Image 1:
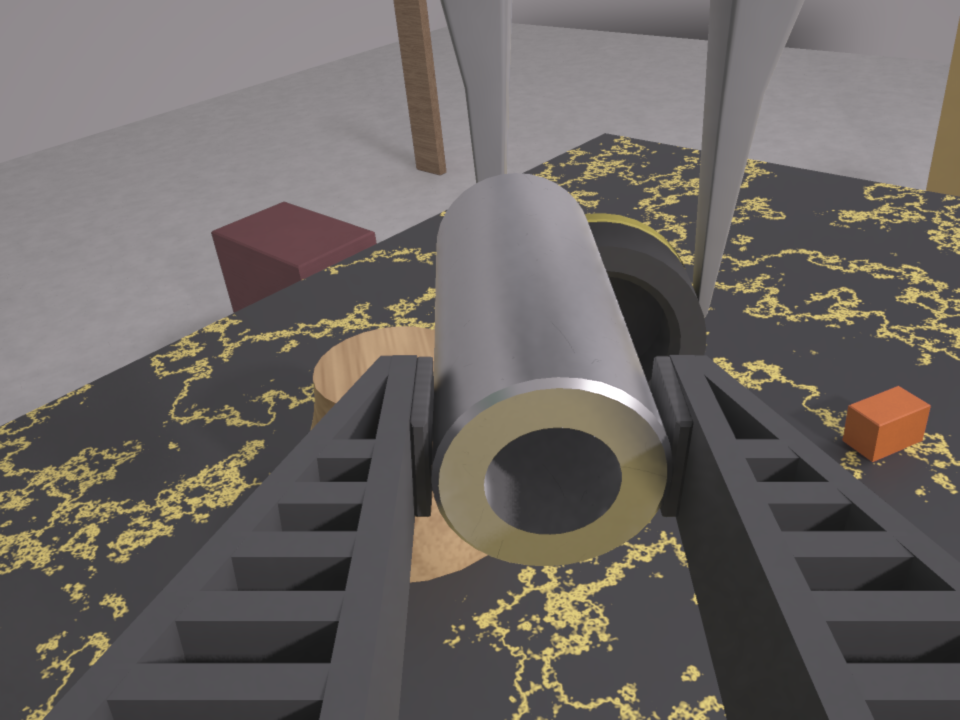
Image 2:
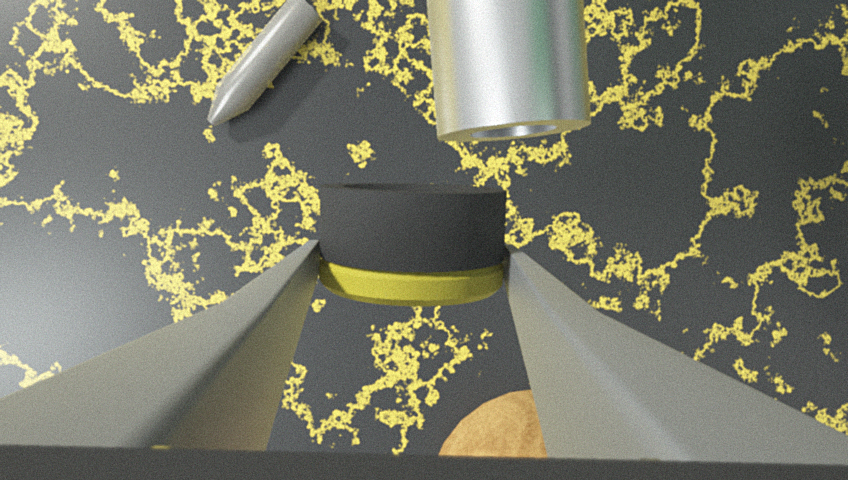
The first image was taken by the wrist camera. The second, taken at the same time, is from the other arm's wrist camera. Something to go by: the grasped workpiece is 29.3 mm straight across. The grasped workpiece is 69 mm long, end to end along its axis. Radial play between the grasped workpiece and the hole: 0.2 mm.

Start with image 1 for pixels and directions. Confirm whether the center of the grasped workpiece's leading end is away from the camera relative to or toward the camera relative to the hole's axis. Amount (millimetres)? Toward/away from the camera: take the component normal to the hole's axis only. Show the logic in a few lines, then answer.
Image 1: leading end at (513,247), hole at (601,344)
Image 2: leading end at (512,131), hole at (413,187)
Let g be the gap along the axis, d the offset away from image 1's camera, and s the offset to the right in image 1
s ≈ -16.8 mm
In image 1 it looks -20.3 mm out along the axis: 0.44 g + 0.89 d + 0.09 s = -20.3
In image 2 it looks 11.2 mm out along the axis: 1.0 g + 0.05 d = 11.2
Solving: g = 12.6 mm, d = -27.3 mm
So: toward, 27.3 mm

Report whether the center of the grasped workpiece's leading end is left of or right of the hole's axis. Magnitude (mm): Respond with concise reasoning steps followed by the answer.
Leading end at (513,247), hole at (601,344)
Gap along the axis ≈ 12.6 mm
Pushed straight in, it lands at (515,226)
Its miss has a component of 81.0 px left
Scale that way ≈ 4.81 px/mm
Offset = 81.0 / 4.81 = 16.8 mm
So: left, 16.8 mm

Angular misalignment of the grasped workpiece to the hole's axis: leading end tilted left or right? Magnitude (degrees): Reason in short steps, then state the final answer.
Leading end at (513,247)
50 mm back along its center line: (538,395)
If it were straight, that would be at (500,370)
The difference has a component of 35.9 px right
At about 7.24 px/mm, that's 35.9 / 7.24 = 5.0 mm
Its back end leans asin(5.0 / 50) = 6° that way, so its leading end points left
So: left, 6°

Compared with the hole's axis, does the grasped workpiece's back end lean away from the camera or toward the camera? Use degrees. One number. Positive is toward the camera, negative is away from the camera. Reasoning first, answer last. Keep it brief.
Leading end at (513,247)
50 mm back along its center line: (538,395)
If it were straight, that would be at (500,370)
The difference has a component of 28.0 px away from the camera
At about 6.37 px/mm, that's 28.0 / 6.37 = 4.4 mm
Its back end leans asin(4.4 / 50) = 5° that way, so its leading end points toward the camera
So: -5
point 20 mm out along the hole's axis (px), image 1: (606,389)
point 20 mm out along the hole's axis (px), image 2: (415,102)
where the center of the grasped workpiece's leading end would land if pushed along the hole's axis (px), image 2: (509,196)

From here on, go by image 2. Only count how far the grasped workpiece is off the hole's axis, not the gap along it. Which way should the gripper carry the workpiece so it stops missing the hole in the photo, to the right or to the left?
It should carry it to the left.
